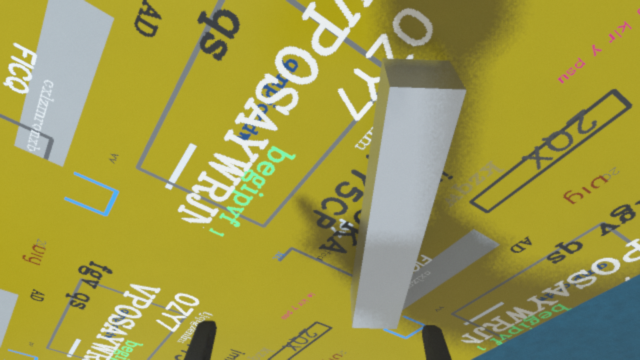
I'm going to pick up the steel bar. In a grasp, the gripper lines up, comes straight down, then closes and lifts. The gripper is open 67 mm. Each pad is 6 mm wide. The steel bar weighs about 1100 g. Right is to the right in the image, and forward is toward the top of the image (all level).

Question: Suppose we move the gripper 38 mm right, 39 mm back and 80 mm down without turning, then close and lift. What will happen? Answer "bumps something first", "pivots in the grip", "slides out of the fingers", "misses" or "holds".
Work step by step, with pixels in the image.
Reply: Open fingertips: [330, 229] and [453, 231]
Their height above the table: 22 mm
Way in: clear.
The fingers overlap it by 6 mm from their tips.
Width at the pads: 29 mm
Once gripped, the pads press on it head-on.
Weight: about 1100 g
Center of mass: [390, 221], 0 mm horizontally from the middle of where it's gripped
The pads can hold that.
Answer: holds
